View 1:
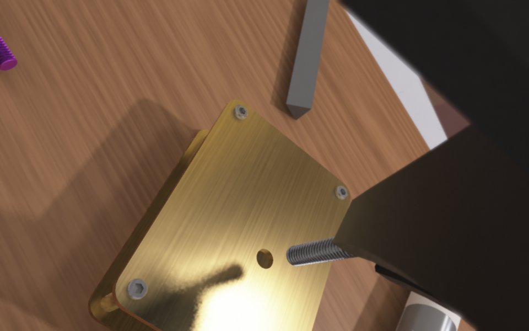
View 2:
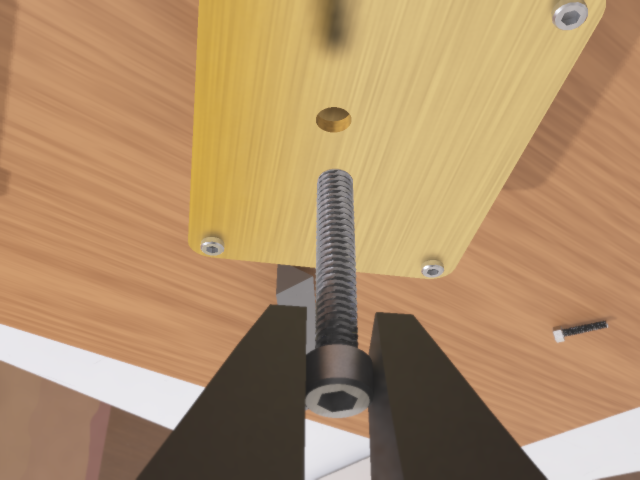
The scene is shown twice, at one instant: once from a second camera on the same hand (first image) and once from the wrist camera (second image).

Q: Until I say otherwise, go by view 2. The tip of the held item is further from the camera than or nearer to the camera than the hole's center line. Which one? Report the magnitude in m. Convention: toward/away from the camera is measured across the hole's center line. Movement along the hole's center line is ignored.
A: Nearer, 0.003 m

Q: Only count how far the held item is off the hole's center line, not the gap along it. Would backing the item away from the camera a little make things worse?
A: No
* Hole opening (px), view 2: (333, 120)

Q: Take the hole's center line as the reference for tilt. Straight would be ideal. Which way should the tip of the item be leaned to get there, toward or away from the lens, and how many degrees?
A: Toward the lens, 8°

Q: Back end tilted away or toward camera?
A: toward
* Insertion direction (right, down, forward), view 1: [-0.55, 0.38, 0.75]
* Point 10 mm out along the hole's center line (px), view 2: (333, 162)
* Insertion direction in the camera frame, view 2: [0.01, -0.82, 0.58]
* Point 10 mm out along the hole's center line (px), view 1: (282, 251)
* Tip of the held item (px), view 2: (334, 180)
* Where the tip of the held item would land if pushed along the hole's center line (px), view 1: (262, 267)
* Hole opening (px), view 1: (264, 258)
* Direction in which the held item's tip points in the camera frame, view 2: [0.01, -0.73, 0.68]
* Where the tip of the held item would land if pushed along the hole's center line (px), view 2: (334, 107)
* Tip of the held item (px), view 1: (294, 255)

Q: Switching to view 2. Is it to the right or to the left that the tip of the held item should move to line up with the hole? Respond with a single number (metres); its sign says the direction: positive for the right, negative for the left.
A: 0.000
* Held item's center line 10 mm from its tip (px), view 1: (314, 252)
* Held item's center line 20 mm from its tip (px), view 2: (335, 273)

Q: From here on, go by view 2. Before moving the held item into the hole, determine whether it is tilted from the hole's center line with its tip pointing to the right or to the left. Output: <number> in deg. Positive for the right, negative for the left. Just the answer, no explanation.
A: 0

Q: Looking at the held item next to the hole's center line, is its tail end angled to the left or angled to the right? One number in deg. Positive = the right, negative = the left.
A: 0

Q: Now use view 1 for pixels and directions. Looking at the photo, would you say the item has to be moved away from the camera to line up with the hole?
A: Yes

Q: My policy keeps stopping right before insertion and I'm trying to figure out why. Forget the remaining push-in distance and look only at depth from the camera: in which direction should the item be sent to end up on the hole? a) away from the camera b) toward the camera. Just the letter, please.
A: a
